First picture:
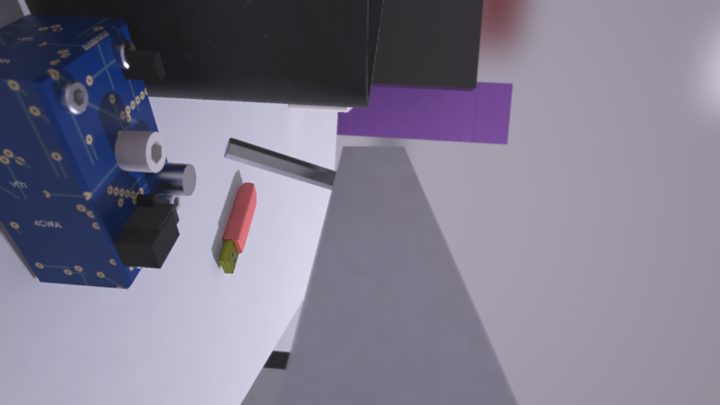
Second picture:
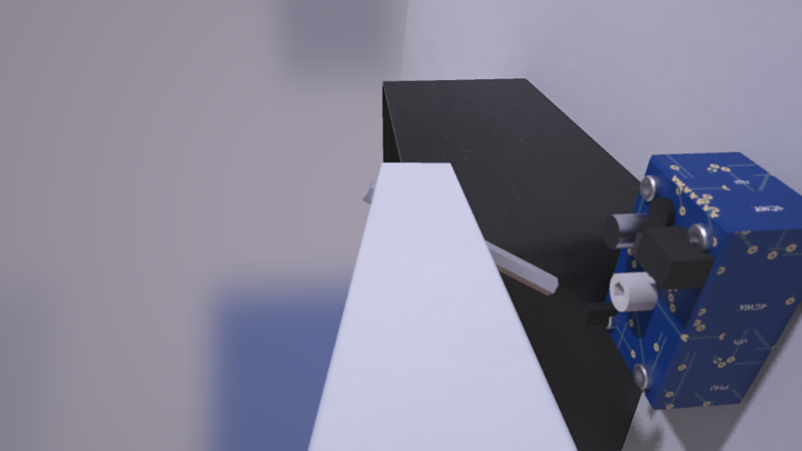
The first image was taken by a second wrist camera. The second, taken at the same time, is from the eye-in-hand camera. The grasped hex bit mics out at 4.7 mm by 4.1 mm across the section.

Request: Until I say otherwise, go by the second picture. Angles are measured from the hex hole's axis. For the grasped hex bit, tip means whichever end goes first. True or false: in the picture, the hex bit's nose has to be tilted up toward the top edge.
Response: True
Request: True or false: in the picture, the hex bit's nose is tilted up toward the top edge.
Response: False
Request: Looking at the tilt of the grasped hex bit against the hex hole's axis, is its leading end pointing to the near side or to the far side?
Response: Far side
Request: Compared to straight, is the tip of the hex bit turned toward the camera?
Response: No
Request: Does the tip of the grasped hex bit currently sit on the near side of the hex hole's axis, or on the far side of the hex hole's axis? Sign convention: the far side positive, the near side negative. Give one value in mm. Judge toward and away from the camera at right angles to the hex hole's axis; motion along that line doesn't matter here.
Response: 2.5
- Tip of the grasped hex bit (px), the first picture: (226, 147)
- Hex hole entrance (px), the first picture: (156, 152)
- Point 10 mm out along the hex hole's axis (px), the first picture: (201, 155)
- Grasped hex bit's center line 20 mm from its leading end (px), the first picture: (311, 173)
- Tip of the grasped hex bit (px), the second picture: (553, 287)
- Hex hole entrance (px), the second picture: (619, 292)
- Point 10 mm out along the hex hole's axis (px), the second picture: (577, 294)
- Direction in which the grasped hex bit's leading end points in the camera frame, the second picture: [0.88, 0.45, 0.14]
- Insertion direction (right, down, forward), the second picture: [1.00, -0.04, 0.08]
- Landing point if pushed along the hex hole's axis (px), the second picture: (612, 284)
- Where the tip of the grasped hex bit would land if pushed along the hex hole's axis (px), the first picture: (162, 143)
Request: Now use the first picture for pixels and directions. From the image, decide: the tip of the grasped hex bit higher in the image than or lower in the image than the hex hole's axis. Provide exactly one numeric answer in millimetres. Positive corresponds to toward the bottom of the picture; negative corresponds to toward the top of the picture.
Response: -2.0
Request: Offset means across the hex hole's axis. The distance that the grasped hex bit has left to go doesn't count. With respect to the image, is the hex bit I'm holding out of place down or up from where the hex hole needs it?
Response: up
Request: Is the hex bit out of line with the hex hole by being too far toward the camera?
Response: No
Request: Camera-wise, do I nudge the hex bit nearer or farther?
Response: nearer
